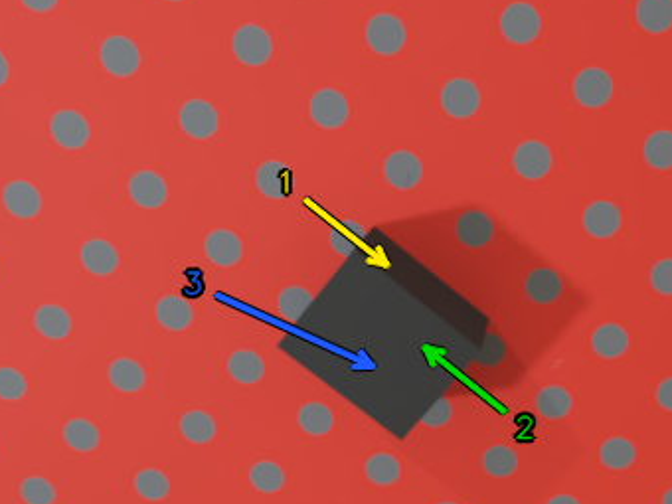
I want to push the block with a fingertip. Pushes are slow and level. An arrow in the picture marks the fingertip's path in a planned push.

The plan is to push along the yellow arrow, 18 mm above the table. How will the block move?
It slides, and turns clockwise by about 20° (seen from above).

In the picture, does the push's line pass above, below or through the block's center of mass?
Above it

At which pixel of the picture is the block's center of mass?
[387, 331]

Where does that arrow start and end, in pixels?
From [306, 200] to [386, 264]
